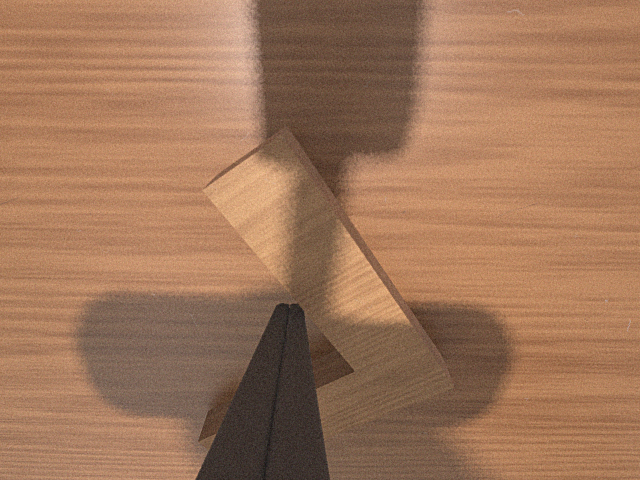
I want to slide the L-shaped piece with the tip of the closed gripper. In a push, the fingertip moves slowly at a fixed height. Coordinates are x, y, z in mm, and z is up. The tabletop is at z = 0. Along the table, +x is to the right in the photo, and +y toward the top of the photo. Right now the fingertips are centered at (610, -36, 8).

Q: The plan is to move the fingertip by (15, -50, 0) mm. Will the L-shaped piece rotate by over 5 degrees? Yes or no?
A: No
